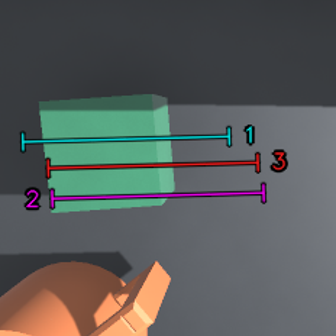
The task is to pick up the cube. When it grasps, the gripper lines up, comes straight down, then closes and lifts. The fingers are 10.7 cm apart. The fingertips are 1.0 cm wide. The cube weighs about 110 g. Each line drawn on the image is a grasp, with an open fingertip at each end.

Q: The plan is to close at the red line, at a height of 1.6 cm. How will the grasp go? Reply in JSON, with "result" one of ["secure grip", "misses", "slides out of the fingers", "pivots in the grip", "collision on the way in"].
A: {"result": "secure grip"}
